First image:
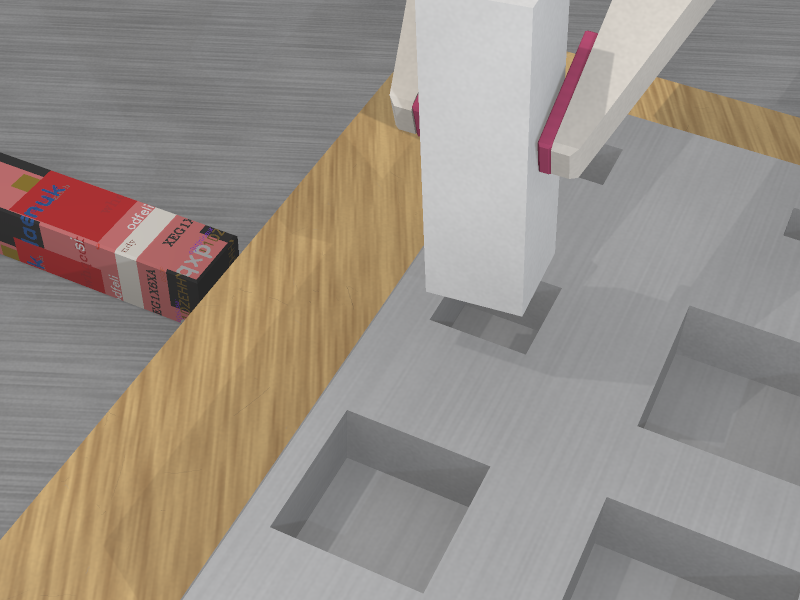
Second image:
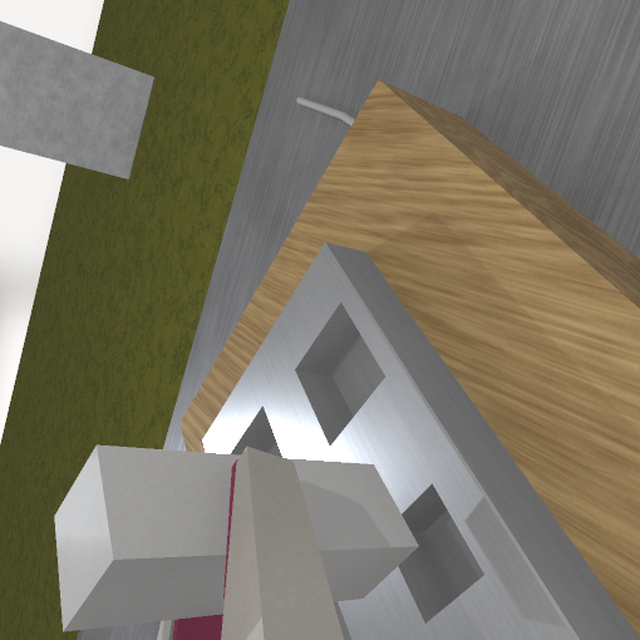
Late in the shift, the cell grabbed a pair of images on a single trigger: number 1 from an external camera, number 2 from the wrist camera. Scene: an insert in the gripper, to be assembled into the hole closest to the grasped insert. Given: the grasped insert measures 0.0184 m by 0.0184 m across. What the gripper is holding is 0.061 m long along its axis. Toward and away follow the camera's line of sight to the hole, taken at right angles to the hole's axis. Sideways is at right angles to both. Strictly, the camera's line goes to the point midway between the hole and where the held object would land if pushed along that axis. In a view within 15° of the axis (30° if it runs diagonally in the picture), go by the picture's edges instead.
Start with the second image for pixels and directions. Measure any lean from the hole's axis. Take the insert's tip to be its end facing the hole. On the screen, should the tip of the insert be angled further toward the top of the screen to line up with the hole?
Yes
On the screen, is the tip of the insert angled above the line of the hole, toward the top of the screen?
No
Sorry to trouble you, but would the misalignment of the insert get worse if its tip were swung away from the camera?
Yes
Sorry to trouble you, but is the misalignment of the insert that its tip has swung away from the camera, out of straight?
Yes
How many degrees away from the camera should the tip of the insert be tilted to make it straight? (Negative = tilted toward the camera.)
-5°
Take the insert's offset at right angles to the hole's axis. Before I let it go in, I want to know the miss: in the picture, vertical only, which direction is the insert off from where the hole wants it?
Up
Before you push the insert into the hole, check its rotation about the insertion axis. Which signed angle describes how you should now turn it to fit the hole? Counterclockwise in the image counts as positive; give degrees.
-2°
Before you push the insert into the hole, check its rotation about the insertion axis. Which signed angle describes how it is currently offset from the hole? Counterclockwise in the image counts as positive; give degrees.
+2°
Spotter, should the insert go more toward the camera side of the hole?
Yes
